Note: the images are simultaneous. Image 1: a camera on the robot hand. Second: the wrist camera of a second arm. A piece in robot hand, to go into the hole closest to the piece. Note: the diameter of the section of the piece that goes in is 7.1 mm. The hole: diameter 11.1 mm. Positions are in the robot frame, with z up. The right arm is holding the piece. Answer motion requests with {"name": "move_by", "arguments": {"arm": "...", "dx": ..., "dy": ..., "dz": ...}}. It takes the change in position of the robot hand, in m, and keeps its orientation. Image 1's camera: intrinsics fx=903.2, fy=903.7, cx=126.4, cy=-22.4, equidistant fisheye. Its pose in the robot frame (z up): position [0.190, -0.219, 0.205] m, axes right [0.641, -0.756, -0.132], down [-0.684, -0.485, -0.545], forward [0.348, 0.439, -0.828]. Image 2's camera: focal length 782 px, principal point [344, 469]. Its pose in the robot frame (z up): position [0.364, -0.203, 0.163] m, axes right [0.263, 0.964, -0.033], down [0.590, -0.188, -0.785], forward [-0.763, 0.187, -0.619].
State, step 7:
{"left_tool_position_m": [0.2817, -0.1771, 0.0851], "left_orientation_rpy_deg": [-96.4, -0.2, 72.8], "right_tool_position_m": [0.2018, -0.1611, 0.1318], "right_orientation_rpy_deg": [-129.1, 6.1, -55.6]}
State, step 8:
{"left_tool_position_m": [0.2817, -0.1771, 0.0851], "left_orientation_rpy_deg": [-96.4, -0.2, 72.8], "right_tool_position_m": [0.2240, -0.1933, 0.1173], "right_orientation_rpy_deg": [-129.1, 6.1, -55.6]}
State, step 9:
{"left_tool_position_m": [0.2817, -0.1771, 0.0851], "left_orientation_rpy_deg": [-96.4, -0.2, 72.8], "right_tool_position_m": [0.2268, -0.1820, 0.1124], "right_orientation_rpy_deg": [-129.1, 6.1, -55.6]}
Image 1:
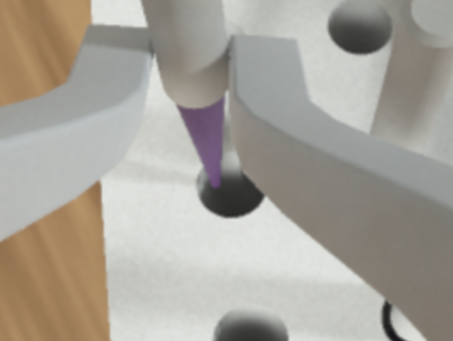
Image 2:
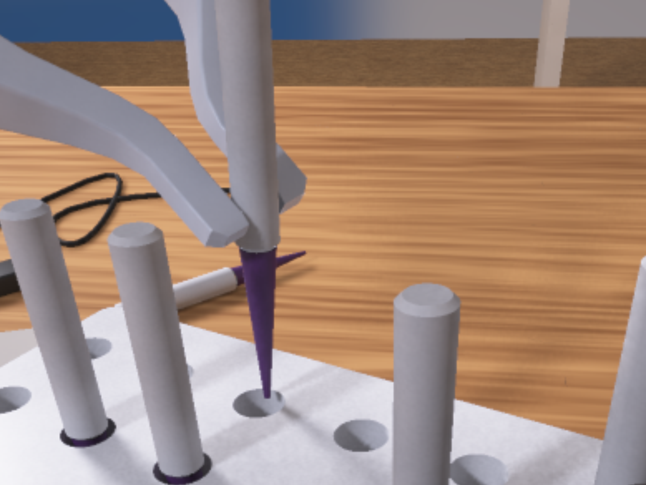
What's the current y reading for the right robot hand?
-0.1820
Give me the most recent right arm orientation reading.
[-129.1, 6.1, -55.6]
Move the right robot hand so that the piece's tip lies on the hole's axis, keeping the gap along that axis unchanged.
{"name": "move_by", "arguments": {"arm": "right", "dx": 0.0014, "dy": -0.0021, "dz": 0.0000}}
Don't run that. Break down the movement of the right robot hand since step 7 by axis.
[0.0250, -0.0209, -0.0194]
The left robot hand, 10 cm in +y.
{"name": "move_by", "arguments": {"arm": "left", "dx": 0.0000, "dy": 0.1000, "dz": 0.0000}}
